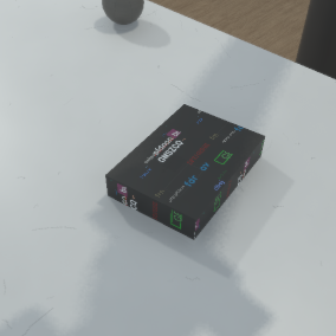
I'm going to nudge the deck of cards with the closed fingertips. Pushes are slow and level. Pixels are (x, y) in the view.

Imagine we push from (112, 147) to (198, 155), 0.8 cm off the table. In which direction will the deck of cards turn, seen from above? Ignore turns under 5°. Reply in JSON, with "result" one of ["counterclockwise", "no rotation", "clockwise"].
{"result": "clockwise"}
